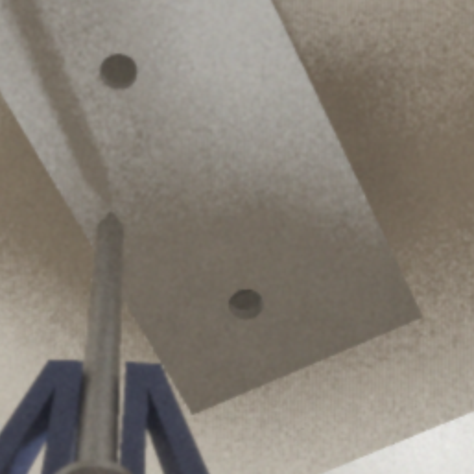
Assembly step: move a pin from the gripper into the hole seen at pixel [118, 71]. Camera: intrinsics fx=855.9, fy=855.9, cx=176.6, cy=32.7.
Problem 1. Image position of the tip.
(111, 212)

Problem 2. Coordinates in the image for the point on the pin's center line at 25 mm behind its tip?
(107, 281)

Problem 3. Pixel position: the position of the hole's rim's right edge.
(137, 74)

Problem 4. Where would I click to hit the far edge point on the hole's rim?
(116, 89)

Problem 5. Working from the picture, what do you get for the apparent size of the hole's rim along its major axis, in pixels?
38

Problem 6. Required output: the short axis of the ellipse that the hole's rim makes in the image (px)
36

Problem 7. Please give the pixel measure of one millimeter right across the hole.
5.7

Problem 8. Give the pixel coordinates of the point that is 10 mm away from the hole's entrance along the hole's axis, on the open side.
(115, 91)

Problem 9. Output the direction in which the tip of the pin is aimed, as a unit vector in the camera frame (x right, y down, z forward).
[-0.05, -0.23, 0.97]

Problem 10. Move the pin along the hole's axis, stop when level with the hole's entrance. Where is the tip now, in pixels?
(111, 209)

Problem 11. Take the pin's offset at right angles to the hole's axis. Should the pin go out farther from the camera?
No

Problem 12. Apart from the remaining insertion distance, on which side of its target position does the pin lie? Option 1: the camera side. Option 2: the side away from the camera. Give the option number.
2

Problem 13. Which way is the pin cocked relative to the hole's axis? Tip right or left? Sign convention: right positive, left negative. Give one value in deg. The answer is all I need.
-1

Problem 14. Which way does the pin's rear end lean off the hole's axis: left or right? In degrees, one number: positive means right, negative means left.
1

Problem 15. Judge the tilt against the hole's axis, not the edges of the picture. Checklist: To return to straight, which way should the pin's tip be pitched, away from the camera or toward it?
The tip should be pitched 3° toward the camera.

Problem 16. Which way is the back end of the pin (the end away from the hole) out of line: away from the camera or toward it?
Toward it
